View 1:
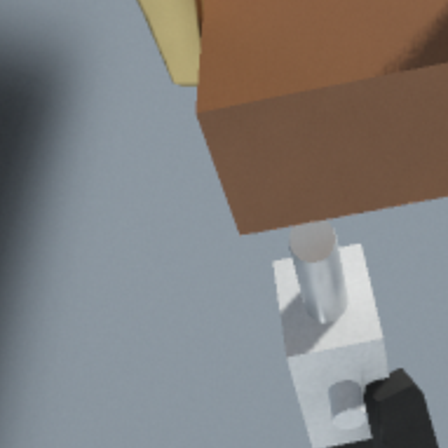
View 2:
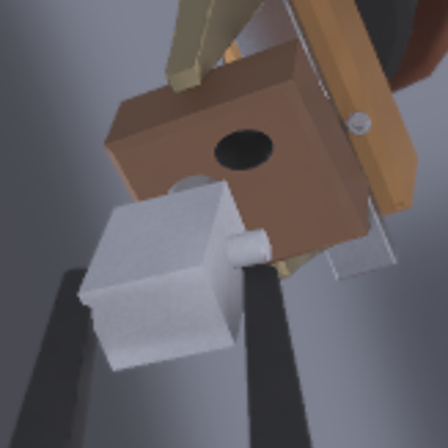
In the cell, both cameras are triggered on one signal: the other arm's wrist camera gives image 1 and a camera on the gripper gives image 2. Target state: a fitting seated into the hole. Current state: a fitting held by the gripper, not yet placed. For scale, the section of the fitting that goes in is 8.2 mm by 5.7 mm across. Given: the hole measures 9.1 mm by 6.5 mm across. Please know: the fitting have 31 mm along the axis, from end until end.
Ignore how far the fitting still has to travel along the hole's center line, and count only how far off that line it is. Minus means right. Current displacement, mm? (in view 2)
5.5 mm
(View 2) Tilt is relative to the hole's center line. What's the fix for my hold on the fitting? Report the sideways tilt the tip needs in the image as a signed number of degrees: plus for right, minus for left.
-2°
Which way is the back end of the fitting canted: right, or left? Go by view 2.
It's canted left.
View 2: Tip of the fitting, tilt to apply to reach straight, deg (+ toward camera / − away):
2°
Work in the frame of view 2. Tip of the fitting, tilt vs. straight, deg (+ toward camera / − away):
-2°
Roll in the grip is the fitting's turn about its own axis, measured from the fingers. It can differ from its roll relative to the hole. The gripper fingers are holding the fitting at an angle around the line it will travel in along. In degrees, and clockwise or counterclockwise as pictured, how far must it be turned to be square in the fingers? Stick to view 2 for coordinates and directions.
18 degrees, clockwise
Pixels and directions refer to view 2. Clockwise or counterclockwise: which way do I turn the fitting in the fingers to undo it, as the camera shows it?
clockwise
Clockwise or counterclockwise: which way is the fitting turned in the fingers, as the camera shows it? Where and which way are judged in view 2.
counterclockwise
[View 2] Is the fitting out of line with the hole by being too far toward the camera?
Yes
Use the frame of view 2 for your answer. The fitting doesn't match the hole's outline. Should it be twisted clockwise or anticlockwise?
anticlockwise
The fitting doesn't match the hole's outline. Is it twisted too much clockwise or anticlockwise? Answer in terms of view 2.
clockwise
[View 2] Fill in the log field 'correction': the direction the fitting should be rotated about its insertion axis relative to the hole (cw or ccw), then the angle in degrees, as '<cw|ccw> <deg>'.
ccw 4
